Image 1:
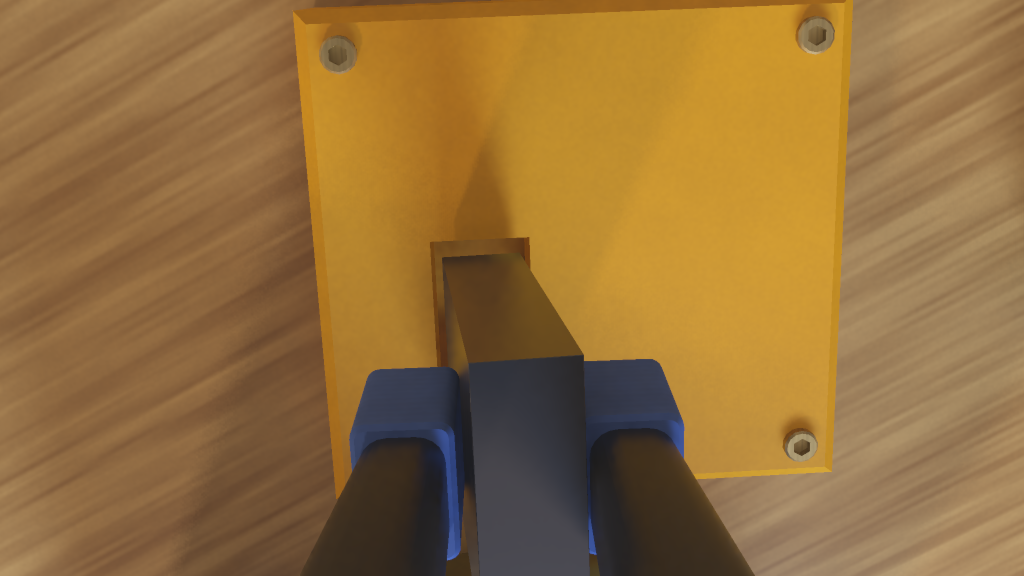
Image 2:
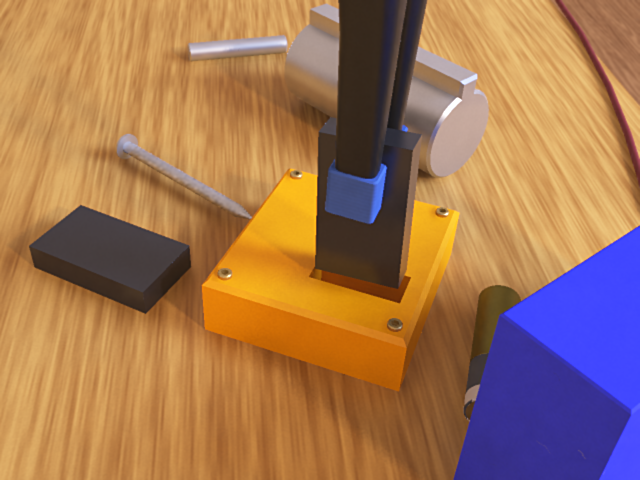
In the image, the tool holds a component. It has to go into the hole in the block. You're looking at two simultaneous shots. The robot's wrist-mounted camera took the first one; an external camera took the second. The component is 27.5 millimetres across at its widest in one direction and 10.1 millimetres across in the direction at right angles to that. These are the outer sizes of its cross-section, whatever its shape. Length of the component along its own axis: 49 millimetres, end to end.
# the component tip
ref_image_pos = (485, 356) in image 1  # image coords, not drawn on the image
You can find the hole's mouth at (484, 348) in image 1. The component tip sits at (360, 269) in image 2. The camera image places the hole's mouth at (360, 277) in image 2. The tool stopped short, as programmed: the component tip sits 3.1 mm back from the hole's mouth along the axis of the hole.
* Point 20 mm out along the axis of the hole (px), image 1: (488, 403)
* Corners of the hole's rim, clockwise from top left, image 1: (429, 241), (529, 237), (536, 449), (442, 454)
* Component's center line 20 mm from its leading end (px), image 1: (500, 404)
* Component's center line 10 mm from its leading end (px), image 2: (362, 244)
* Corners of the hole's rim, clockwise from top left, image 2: (322, 252), (411, 277), (399, 303), (308, 276)
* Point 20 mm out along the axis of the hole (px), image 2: (365, 228)
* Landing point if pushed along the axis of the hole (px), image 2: (360, 276)
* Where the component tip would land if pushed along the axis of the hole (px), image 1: (485, 348)

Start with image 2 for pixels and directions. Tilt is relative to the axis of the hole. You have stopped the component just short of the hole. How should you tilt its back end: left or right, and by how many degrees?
Right, 1.8°

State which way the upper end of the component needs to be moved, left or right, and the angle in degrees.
Right, 1.8 degrees

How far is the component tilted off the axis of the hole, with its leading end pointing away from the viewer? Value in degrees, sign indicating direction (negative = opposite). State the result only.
-4.3

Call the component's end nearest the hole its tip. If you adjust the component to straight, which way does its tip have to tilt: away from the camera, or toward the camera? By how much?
Away from the camera, 4.3 degrees

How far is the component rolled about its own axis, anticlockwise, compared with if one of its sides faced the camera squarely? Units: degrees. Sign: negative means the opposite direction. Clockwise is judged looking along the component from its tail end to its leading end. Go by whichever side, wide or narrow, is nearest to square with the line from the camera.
-15.6

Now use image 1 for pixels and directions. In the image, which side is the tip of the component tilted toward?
Left

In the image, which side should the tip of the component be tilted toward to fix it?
Right
